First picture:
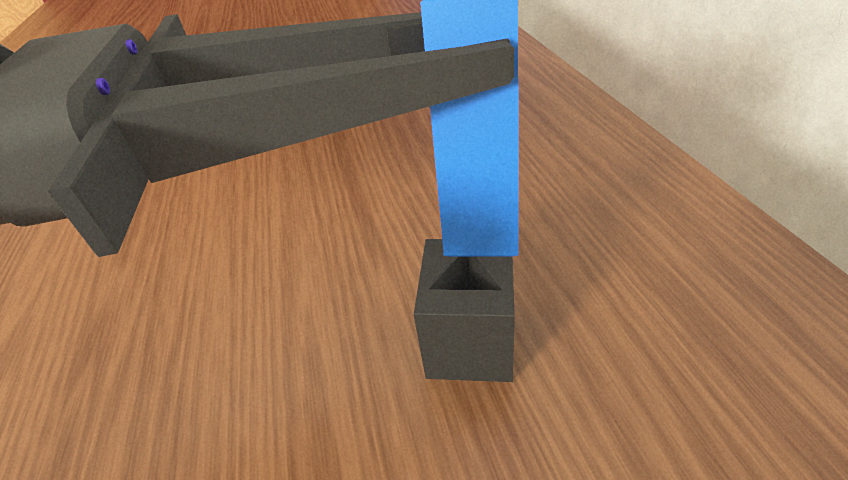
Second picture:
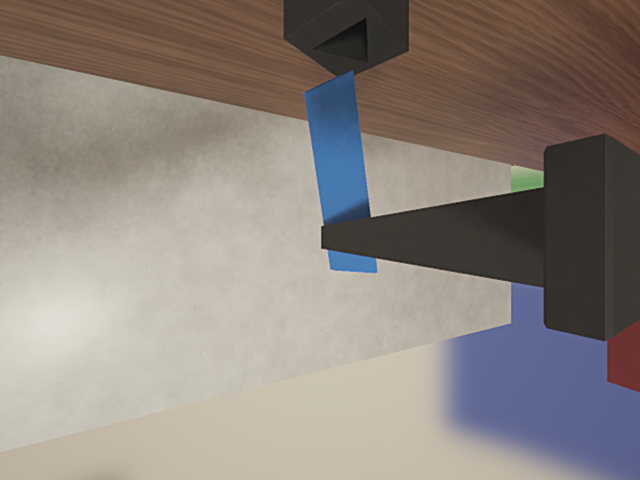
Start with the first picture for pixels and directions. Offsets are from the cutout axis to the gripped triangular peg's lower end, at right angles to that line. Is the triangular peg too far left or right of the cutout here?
right

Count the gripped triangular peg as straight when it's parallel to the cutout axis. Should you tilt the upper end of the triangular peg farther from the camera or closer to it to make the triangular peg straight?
closer

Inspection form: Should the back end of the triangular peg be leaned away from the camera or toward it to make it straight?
The back end should be leaned 12° toward the camera.
